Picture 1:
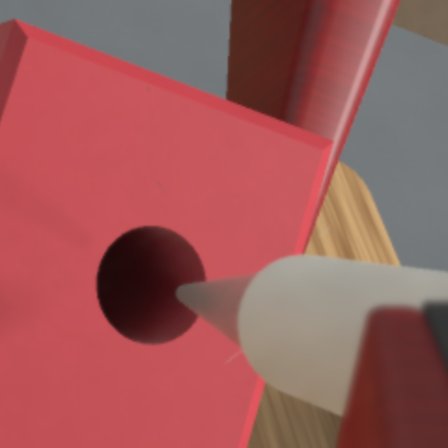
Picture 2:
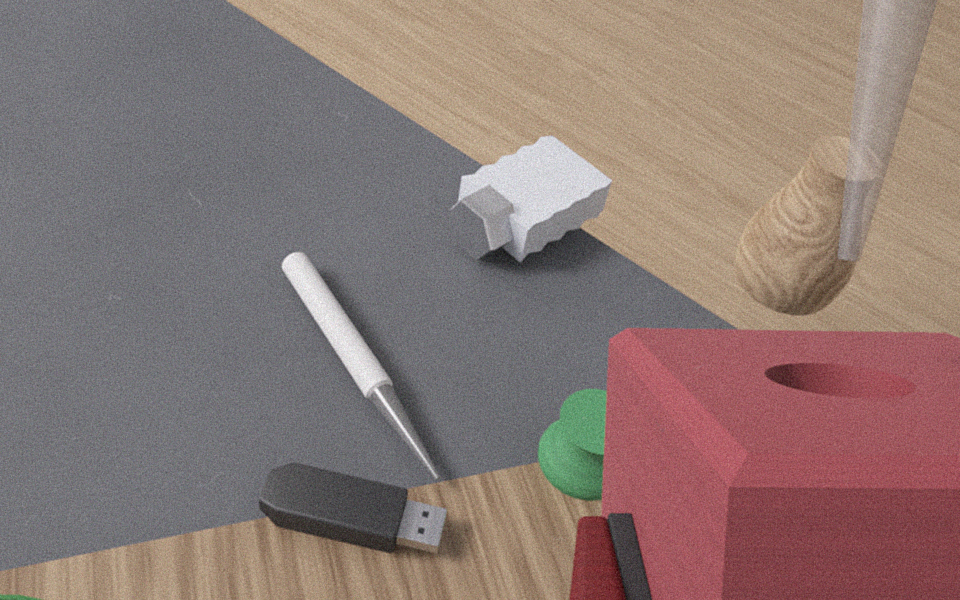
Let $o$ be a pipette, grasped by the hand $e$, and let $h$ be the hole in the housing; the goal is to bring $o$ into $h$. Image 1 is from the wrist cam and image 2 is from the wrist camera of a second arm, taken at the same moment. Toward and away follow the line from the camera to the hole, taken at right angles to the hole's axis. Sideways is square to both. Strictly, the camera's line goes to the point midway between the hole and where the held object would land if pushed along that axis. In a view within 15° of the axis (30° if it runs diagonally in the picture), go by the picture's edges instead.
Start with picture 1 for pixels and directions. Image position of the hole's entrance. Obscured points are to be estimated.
x=151, y=284
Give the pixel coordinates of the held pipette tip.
x=185, y=293
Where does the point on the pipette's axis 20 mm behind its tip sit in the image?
x=244, y=309
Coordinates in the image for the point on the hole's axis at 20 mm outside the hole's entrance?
x=234, y=299
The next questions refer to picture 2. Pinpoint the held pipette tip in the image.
x=848, y=260
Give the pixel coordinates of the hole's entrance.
x=838, y=379
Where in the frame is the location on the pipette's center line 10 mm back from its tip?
x=875, y=126
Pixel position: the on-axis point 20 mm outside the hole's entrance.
x=861, y=112
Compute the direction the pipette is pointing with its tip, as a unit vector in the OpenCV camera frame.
[-0.15, 0.98, 0.12]
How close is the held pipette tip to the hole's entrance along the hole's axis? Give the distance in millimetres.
9.1 mm
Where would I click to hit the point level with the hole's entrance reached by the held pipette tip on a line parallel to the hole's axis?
x=838, y=378
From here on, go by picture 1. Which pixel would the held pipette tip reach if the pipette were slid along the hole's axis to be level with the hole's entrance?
x=149, y=287
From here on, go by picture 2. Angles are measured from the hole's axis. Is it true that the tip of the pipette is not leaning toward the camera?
No
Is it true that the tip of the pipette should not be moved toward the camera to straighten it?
Yes
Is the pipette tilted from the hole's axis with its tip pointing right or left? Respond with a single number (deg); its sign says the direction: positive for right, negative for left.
-6
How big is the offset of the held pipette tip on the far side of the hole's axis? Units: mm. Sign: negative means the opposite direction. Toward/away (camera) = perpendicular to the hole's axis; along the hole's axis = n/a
0.3
